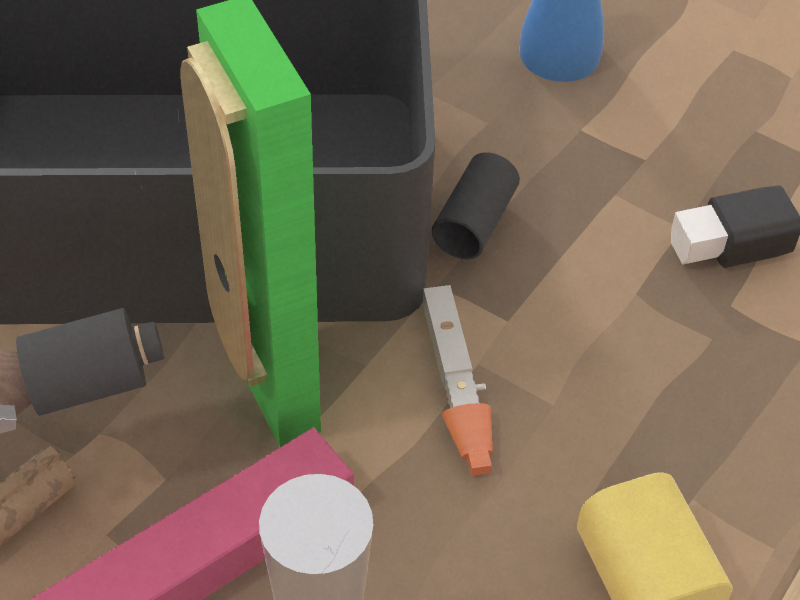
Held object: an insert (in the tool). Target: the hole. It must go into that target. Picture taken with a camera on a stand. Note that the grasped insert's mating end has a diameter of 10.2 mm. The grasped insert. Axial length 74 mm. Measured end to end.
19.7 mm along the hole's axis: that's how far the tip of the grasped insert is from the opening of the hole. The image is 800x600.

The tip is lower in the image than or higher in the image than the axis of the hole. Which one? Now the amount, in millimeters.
11 mm lower

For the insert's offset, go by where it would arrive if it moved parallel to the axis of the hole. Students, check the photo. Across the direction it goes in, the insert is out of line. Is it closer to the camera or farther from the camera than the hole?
Farther

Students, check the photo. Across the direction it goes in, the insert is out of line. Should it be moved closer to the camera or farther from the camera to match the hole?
Closer

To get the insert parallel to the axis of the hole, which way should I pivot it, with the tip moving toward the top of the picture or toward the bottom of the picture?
Up

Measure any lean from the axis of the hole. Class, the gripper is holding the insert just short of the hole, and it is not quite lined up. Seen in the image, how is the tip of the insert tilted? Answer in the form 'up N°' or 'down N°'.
down 4°

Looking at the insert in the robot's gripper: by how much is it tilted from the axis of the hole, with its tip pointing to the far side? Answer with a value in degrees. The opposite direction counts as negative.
-10

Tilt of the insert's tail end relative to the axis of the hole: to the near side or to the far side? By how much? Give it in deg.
10° to the far side

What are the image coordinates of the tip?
(159, 340)

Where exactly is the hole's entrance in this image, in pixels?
(221, 273)

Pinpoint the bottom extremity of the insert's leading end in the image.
(164, 358)

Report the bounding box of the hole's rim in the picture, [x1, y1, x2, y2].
[214, 253, 229, 292]

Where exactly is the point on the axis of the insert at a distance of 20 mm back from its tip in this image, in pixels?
(83, 361)

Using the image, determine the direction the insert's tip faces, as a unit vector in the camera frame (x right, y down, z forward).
[0.96, -0.27, 0.11]

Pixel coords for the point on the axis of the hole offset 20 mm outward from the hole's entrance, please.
(147, 298)

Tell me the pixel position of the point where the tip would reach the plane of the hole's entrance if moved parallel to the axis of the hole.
(230, 315)

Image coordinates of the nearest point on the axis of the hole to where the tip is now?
(148, 298)
